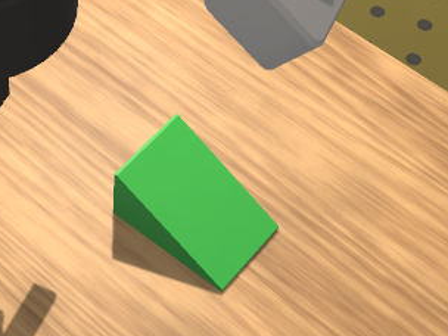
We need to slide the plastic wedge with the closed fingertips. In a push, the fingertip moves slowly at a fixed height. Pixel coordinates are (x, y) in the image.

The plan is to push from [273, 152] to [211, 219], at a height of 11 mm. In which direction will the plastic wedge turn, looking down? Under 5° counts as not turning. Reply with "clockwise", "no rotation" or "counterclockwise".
clockwise
